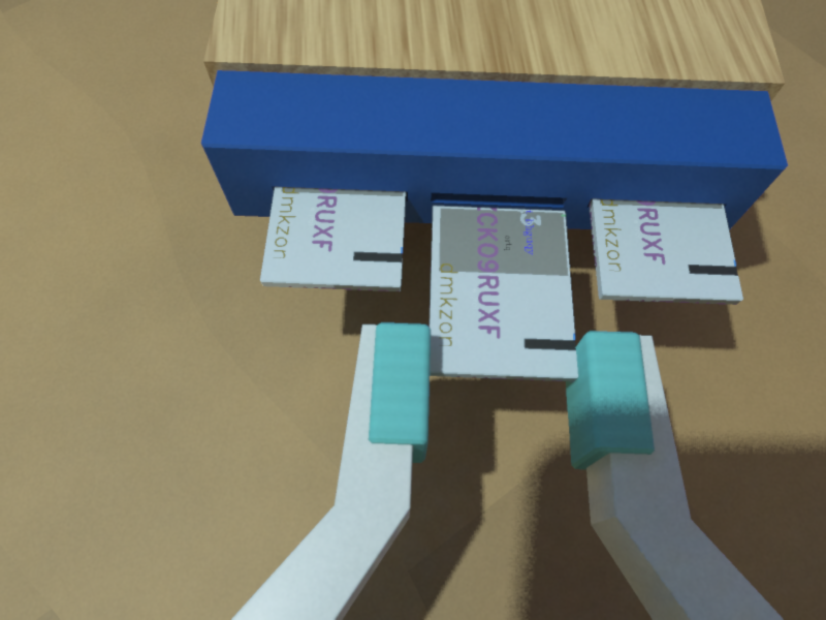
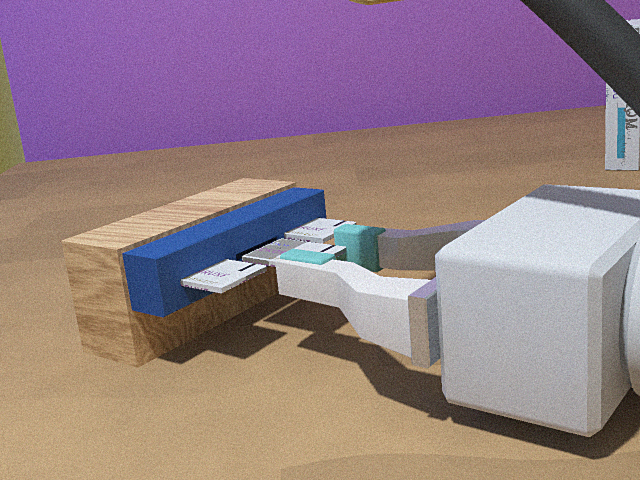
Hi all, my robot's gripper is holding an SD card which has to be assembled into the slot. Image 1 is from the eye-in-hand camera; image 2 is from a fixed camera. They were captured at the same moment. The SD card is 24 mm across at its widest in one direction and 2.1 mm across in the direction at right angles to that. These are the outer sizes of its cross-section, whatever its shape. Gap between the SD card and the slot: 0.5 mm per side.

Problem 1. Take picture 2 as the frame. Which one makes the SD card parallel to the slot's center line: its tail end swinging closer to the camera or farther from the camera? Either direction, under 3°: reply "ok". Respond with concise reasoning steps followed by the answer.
If it were straight, the SD card would be seen about 50° from end-on
It's seen about 50° from end-on
Its tail end leans 50 - 50 = 0°
Final answer: ok

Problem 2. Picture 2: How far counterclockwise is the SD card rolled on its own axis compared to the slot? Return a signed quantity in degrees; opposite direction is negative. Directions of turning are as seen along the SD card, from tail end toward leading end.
0
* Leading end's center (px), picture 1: (498,211)
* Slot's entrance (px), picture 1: (498,200)
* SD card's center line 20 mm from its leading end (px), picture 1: (500,309)
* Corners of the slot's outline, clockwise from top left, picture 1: (431,192), (567,197), (563,207), (430,202)
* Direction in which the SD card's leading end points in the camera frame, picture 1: [0.04, -0.91, 0.42]
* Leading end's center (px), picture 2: (262,249)
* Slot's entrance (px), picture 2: (257,248)
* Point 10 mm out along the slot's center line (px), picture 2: (277,251)
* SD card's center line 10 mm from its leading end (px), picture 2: (281,252)
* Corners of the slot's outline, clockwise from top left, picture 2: (235,254), (277,235), (278,243), (236,262)
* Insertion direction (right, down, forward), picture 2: [-0.80, -0.10, 0.59]
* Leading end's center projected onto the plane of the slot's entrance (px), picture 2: (257,249)
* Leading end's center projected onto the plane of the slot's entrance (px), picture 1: (497,200)
